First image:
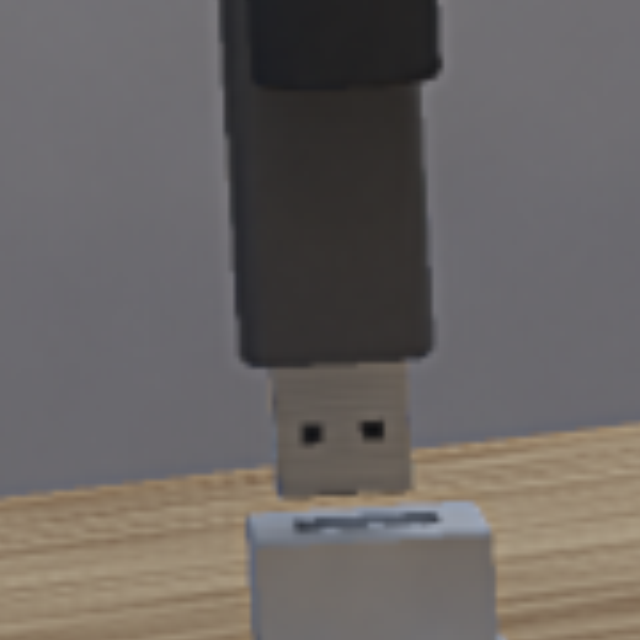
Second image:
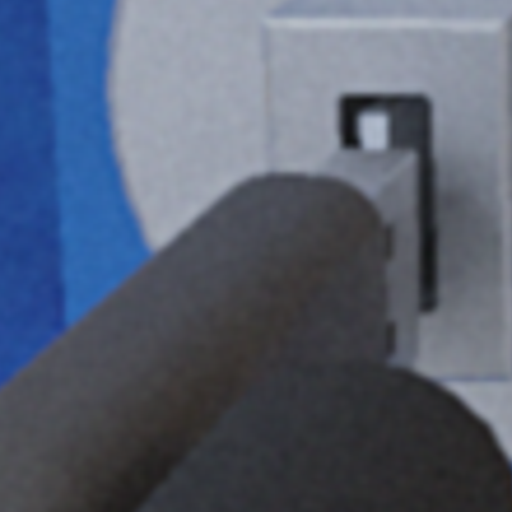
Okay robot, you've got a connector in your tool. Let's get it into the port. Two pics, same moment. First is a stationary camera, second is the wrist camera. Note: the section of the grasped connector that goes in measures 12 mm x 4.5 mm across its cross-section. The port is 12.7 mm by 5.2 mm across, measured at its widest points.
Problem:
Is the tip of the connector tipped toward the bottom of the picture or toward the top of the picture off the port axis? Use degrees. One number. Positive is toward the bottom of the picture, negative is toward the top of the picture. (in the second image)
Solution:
0
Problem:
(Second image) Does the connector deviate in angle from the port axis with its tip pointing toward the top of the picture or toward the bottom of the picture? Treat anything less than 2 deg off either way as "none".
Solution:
none
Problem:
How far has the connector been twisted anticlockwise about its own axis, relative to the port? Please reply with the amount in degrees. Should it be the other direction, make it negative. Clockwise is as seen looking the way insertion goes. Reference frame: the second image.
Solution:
-1
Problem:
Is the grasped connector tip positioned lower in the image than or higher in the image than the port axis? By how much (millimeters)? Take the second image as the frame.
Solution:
1.9 mm lower
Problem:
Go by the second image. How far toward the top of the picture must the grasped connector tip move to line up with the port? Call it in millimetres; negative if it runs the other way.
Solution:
1.9
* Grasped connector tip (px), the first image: (343, 490)
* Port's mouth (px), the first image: (366, 521)
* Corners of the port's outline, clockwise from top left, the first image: (293, 519), (434, 511), (441, 523), (297, 531)
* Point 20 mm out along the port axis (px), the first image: (354, 299)
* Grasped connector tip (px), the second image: (377, 254)
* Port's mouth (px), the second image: (388, 204)
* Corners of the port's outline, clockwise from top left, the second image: (336, 92), (431, 93), (439, 314), (345, 313)
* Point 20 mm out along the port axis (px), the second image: (262, 339)
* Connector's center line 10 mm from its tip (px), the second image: (317, 322)
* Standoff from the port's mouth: 2.9 mm
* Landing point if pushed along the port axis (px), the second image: (393, 236)
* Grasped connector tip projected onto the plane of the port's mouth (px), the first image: (345, 523)
